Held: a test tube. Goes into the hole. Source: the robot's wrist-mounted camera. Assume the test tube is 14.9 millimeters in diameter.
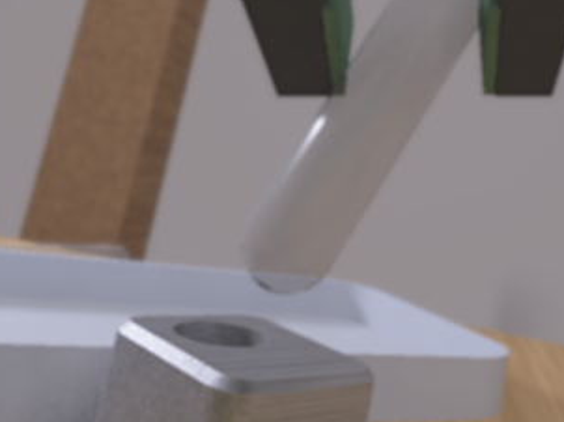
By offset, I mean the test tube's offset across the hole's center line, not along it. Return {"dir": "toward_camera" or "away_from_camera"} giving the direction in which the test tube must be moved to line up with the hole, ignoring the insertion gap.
{"dir": "away_from_camera"}
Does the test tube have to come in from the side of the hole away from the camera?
No
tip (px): (263, 286)
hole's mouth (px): (221, 333)
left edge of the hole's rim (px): (173, 327)
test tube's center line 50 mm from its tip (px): (431, 18)
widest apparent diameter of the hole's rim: 96 px
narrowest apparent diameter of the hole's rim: 23 px
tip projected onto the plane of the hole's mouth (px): (249, 353)
